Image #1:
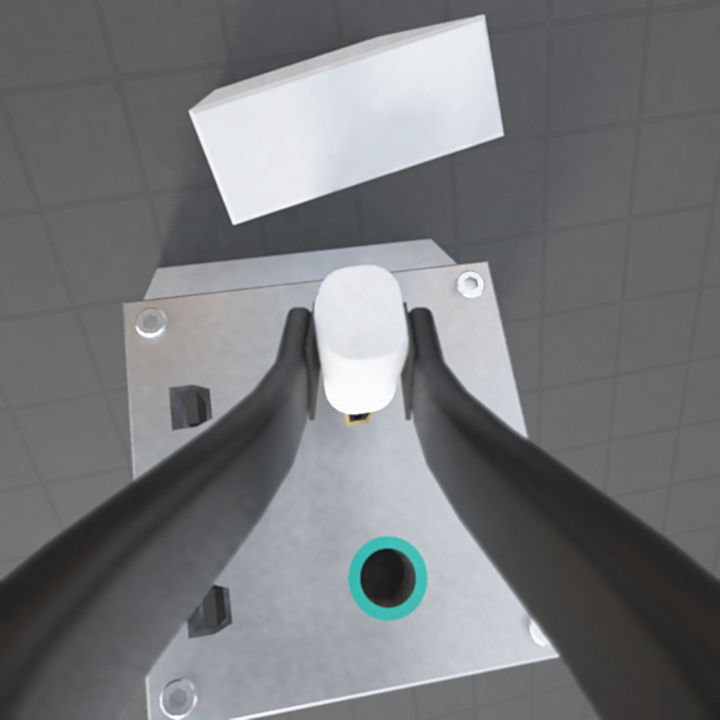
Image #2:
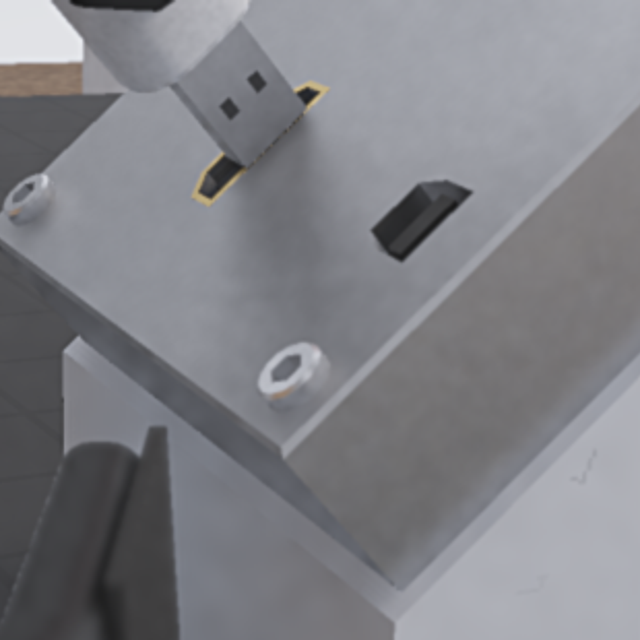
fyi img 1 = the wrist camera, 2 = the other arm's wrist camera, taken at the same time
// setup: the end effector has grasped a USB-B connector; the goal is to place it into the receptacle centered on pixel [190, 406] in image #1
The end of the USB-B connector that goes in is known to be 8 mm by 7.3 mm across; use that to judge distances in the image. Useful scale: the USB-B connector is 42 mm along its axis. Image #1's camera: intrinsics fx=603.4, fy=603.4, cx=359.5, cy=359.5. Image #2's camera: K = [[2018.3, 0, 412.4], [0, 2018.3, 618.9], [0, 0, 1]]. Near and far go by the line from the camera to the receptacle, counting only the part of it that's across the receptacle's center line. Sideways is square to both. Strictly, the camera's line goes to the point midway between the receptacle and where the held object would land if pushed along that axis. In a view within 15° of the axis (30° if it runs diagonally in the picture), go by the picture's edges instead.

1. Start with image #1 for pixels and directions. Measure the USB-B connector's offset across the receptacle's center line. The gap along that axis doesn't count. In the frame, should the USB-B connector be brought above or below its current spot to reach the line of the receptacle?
Below
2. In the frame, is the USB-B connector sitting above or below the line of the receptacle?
Above
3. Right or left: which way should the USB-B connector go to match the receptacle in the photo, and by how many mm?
Left, 31 mm
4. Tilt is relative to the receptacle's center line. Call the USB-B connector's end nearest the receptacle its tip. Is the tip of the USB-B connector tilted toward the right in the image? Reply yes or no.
yes
